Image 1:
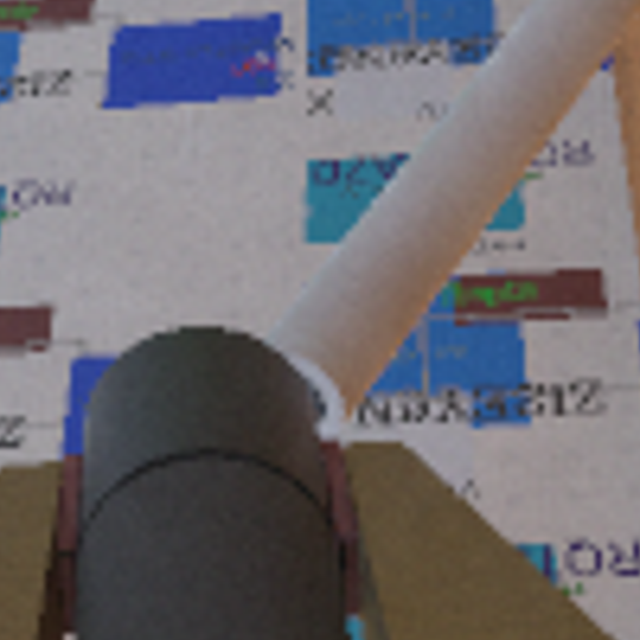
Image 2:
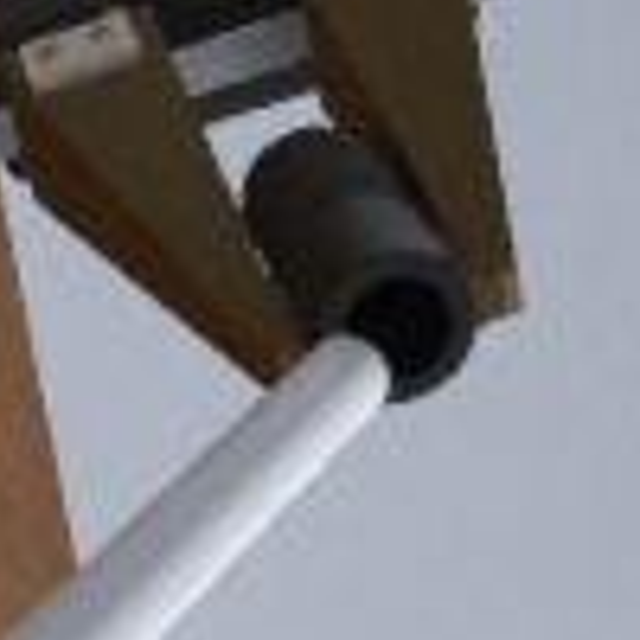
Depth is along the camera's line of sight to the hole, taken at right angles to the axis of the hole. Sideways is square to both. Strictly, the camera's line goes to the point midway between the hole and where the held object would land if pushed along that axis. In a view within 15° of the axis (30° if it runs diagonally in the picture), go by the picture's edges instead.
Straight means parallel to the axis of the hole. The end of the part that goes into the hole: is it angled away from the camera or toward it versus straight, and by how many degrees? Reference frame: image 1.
Away from the camera, 9°
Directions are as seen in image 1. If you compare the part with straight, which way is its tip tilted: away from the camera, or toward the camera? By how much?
Away from the camera, 9 degrees
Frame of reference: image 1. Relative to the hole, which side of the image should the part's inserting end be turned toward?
Right
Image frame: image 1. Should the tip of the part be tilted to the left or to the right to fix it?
The tip should be tilted to the right.
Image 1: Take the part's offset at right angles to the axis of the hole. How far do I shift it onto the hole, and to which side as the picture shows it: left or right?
7.8 mm to the left
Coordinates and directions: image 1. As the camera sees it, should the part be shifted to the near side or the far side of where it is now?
the near side
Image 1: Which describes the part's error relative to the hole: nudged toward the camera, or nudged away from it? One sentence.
It's nudged away from the camera.
